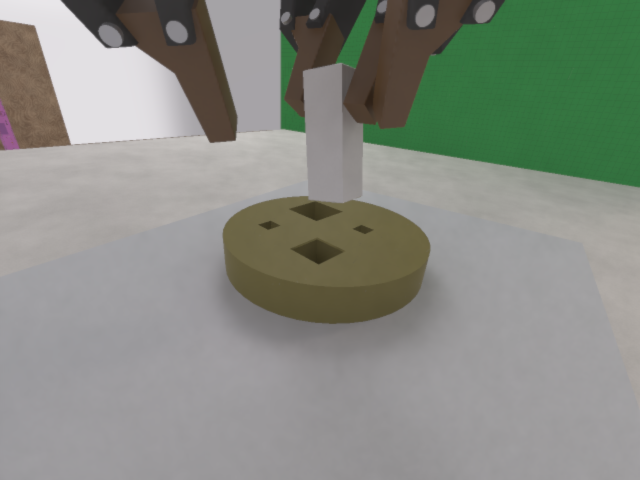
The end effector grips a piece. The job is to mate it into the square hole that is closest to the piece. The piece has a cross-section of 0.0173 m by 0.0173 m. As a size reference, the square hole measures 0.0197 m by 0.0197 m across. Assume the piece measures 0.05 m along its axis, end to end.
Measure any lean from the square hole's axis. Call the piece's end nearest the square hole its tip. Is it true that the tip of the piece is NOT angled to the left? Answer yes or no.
yes

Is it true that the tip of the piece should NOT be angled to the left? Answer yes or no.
no

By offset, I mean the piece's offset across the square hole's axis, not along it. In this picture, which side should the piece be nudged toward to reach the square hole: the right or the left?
It should be nudged toward the left.

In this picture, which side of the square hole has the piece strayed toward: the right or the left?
It has strayed toward the right.

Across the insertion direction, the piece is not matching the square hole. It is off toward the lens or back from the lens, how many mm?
Toward the lens, 11.9 mm.

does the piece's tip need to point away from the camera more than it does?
yes
